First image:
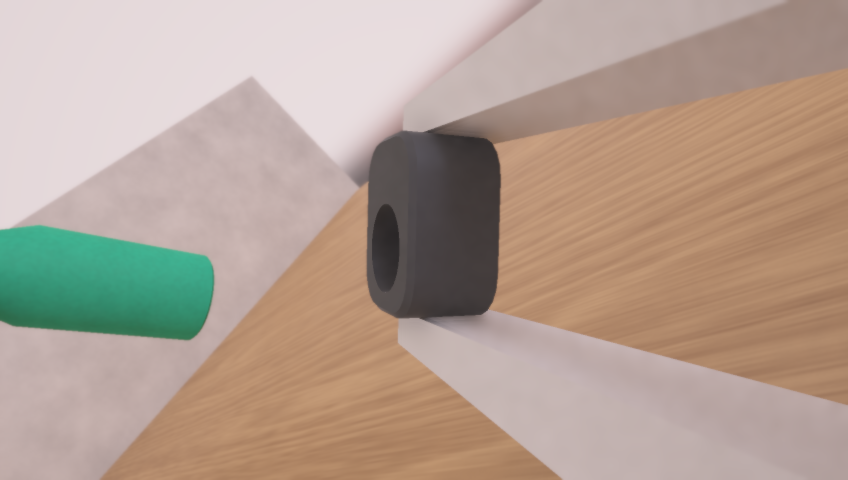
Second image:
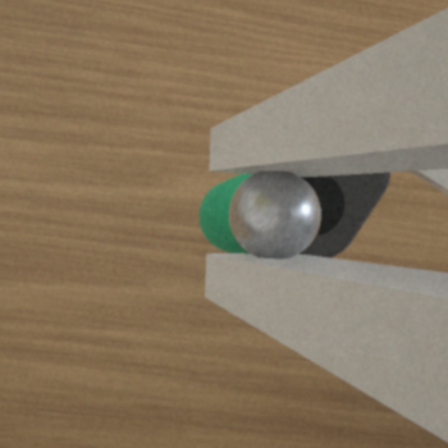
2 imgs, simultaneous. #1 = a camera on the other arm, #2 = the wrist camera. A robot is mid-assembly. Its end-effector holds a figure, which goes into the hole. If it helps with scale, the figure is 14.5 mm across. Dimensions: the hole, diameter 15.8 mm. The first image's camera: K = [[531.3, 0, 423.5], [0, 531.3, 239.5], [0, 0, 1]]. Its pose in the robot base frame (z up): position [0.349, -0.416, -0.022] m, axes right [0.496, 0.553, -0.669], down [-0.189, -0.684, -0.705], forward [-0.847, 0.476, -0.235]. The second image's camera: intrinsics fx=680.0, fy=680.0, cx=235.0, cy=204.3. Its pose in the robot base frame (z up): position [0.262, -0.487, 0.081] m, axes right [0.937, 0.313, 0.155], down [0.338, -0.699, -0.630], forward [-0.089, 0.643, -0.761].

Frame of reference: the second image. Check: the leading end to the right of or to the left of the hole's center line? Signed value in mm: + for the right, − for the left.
-11.7
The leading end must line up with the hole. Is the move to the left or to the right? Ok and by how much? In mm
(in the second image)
right, 11.7 mm
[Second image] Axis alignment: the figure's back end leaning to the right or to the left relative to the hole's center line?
right
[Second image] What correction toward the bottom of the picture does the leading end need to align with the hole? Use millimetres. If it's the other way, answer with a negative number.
-3.1
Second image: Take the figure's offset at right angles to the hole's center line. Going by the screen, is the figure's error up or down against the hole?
The error is down on the screen.
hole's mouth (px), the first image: (384, 248)
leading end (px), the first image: (198, 297)
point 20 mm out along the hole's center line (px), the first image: (267, 247)
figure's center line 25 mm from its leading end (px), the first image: (17, 273)
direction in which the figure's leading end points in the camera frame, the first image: [0.74, 0.20, 0.64]
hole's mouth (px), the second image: (311, 203)
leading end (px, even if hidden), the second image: (234, 216)
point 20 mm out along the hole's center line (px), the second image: (300, 201)
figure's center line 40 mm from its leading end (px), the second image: (274, 214)
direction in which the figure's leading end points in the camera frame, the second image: [-0.14, 0.02, 0.99]
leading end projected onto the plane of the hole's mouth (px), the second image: (263, 216)
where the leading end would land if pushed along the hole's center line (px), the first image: (370, 293)
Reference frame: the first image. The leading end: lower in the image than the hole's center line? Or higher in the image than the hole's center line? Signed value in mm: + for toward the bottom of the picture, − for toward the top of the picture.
8.3
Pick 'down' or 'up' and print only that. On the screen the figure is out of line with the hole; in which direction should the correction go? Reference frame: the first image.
up
